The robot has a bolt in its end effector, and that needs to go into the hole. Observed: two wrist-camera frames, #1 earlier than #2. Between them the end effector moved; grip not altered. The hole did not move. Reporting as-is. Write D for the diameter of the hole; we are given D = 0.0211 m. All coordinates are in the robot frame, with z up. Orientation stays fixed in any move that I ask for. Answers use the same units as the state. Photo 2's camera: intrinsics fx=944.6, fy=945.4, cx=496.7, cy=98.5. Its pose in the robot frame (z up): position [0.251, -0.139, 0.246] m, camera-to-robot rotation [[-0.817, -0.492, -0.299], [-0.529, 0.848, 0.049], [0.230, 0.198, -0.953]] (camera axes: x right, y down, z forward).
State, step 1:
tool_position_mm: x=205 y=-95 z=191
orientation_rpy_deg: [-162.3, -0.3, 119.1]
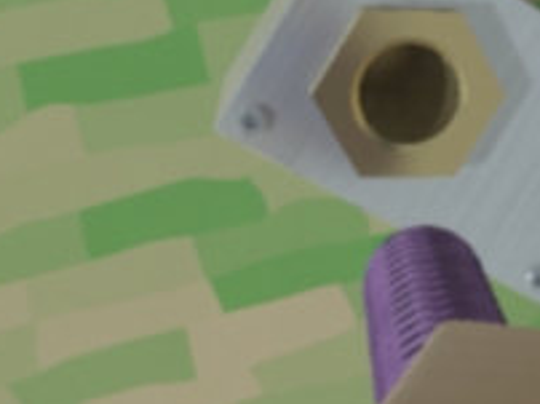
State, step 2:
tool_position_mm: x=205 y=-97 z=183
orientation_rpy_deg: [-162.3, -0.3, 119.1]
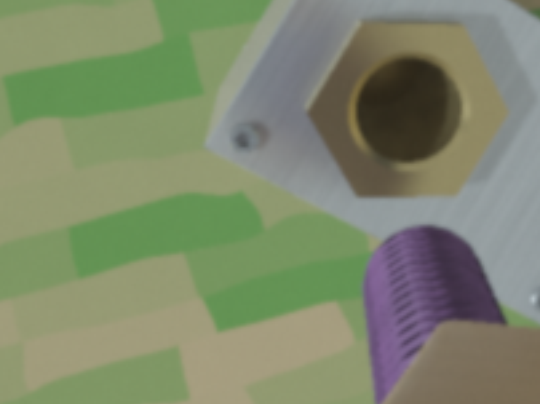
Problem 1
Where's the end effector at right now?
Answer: x=205 y=-97 z=183

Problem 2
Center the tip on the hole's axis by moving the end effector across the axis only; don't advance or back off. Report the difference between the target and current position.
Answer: x=9 y=-19 z=0

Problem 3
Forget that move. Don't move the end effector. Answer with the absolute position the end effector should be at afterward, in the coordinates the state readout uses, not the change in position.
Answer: x=205 y=-97 z=183
